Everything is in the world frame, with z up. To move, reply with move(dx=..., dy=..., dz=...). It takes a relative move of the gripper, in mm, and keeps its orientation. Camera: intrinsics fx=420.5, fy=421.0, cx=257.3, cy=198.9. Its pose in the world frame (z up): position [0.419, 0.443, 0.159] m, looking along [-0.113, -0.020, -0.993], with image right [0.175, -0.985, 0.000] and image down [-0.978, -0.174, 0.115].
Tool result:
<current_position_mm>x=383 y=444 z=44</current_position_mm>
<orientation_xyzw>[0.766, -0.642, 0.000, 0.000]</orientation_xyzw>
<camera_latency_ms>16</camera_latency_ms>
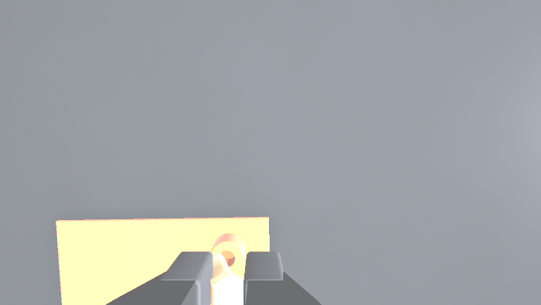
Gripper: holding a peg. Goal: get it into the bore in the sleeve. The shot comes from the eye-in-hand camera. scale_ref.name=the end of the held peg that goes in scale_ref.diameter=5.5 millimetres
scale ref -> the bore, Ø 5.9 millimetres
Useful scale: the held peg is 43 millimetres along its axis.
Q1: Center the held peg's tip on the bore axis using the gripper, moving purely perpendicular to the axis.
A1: move(dx=-1, dy=-3, dz=0)
